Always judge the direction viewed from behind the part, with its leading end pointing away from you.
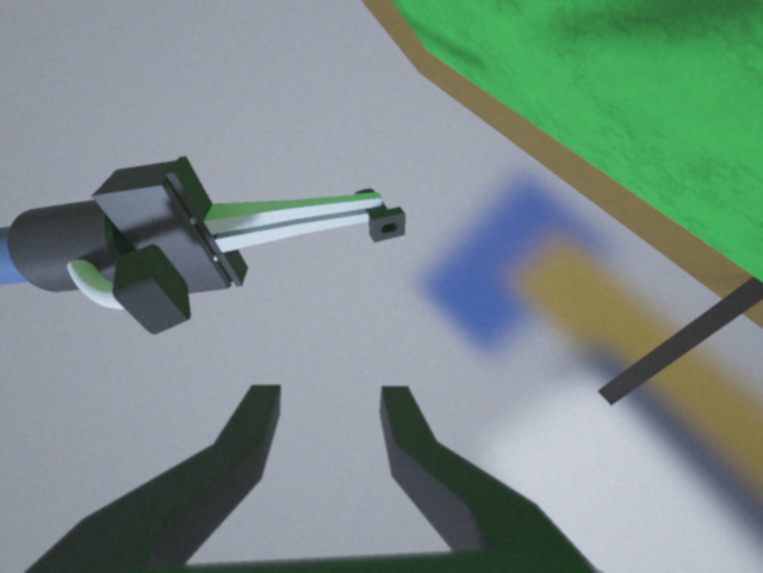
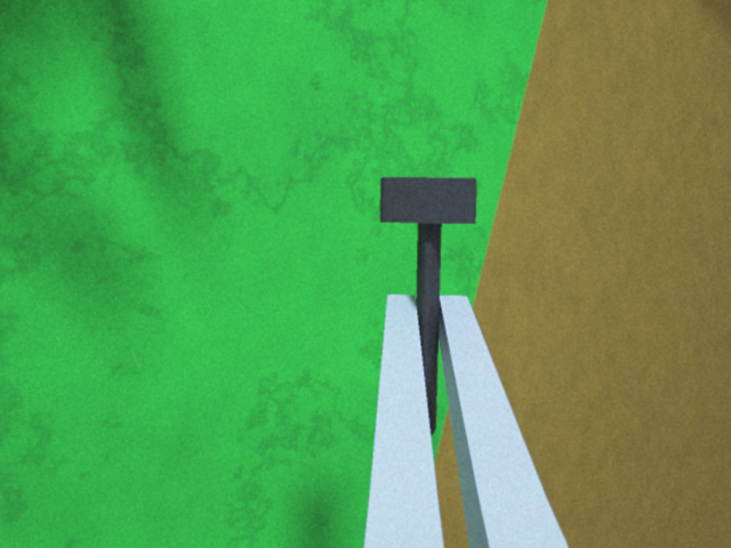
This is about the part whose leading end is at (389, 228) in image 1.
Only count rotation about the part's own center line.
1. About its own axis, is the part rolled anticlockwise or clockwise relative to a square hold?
anticlockwise
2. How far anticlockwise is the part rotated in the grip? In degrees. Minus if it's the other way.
7
